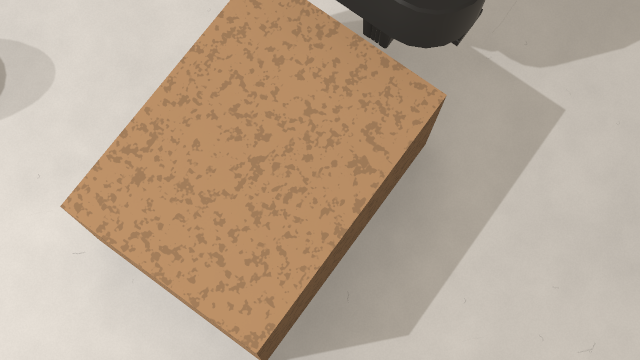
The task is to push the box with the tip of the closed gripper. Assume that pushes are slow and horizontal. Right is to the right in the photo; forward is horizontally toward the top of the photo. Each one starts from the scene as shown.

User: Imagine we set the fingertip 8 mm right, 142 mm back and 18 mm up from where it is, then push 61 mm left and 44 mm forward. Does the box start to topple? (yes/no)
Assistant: no

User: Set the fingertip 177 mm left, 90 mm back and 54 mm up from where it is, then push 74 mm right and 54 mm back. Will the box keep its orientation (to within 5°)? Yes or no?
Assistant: No

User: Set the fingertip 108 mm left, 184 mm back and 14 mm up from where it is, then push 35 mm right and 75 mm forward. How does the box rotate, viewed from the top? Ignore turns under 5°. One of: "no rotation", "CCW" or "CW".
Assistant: no rotation
